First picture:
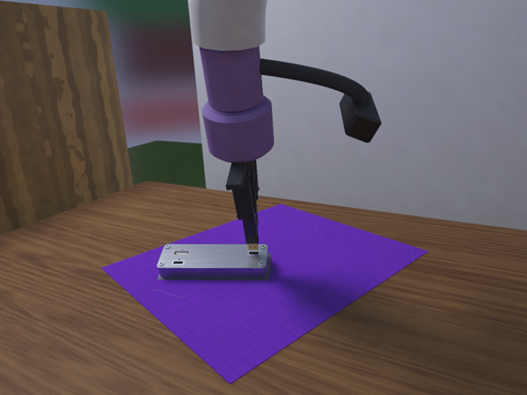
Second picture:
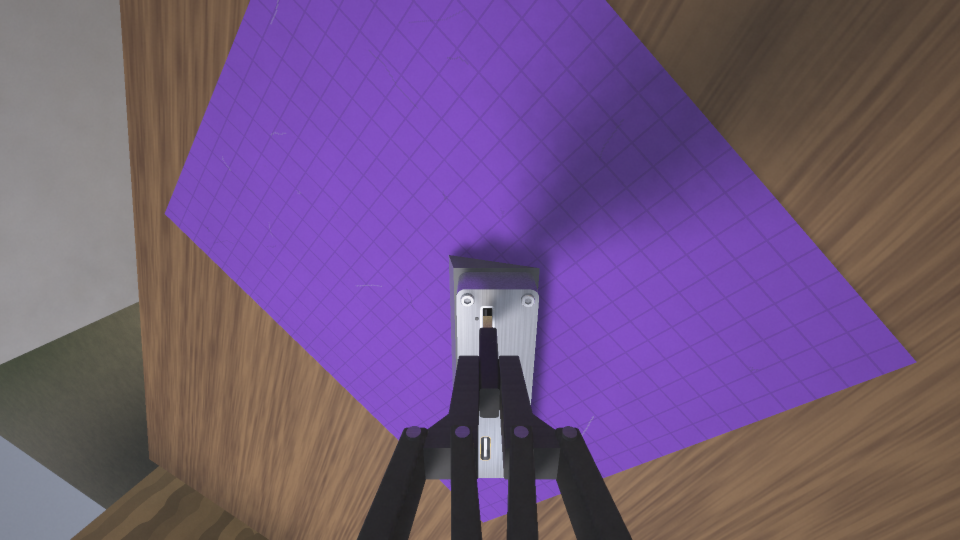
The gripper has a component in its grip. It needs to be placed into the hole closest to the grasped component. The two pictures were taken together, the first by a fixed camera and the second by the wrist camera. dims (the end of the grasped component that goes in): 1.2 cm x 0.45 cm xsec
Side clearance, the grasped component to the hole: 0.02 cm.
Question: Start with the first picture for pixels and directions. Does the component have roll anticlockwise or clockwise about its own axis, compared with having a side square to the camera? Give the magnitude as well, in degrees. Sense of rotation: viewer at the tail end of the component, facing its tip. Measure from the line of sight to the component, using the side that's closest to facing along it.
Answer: Hard to tell from this view: probably between 19 degrees clockwise and 16 degrees anticlockwise. A closer look or another angle would help.

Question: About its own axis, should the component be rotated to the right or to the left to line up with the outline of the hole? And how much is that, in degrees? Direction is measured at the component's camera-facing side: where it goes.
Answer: 0 degrees
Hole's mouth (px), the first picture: (253, 252)
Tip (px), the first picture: (253, 248)
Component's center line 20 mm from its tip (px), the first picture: (251, 237)
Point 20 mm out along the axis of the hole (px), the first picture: (252, 241)
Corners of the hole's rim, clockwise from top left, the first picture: (249, 251), (258, 251), (258, 254), (248, 254)
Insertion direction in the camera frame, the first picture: [0.07, 0.79, 0.61]
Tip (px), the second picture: (487, 326)
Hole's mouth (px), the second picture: (487, 318)
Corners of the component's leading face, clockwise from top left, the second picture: (482, 315), (492, 315), (491, 336), (482, 336)
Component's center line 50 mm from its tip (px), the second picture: (489, 401)
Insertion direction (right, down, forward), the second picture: [-0.01, -0.42, 0.91]
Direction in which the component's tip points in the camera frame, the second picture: [0.00, -0.42, 0.91]
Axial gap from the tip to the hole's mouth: 7 mm
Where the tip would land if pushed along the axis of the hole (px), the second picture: (487, 318)
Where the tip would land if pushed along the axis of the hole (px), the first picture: (253, 252)
